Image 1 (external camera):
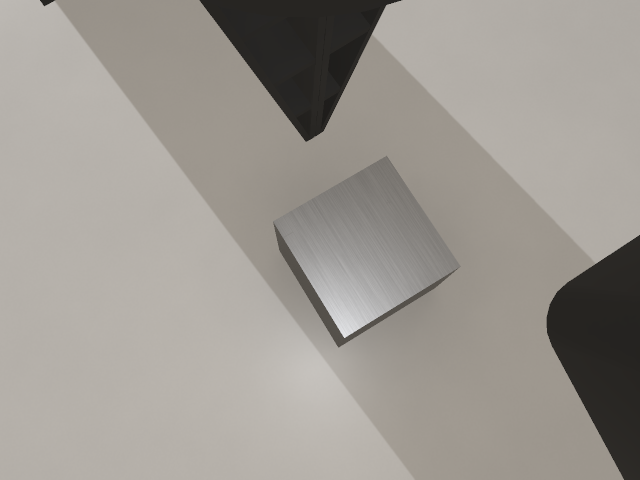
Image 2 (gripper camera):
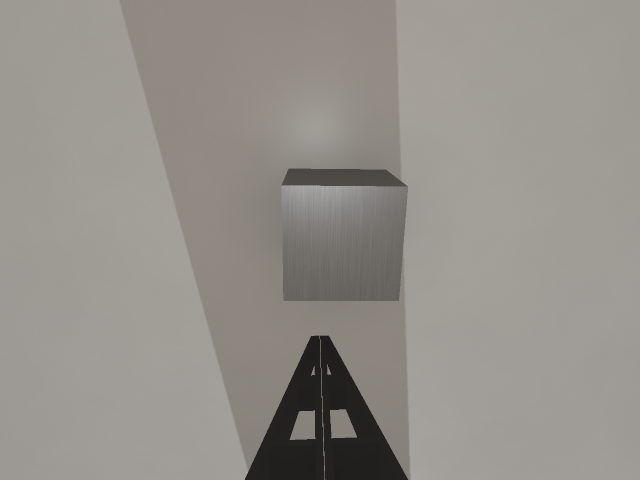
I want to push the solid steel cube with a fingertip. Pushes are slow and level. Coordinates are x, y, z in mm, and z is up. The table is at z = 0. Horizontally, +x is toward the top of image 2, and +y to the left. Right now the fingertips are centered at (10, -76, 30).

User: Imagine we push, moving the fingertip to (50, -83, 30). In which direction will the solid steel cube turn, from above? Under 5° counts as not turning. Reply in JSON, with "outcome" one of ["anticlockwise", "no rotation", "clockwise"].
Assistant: {"outcome": "no rotation"}

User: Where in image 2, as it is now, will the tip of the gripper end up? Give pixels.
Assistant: (336, 254)

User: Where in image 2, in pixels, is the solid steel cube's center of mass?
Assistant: (339, 229)
